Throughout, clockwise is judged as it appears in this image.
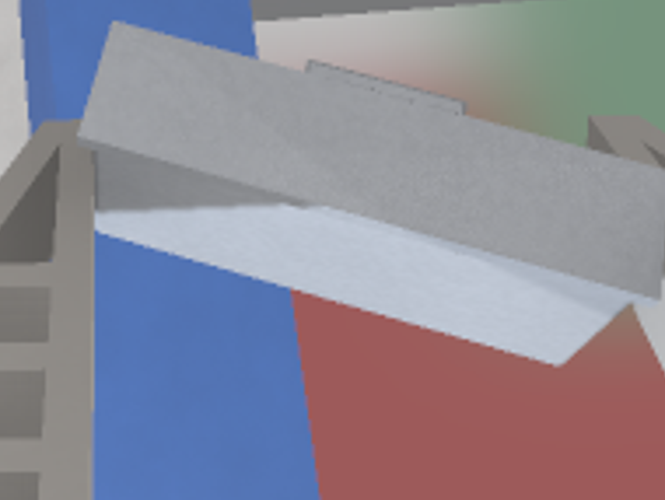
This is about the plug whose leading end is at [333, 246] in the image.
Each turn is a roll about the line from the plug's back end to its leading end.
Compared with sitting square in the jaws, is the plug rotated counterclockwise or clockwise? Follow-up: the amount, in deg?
clockwise, 16 degrees
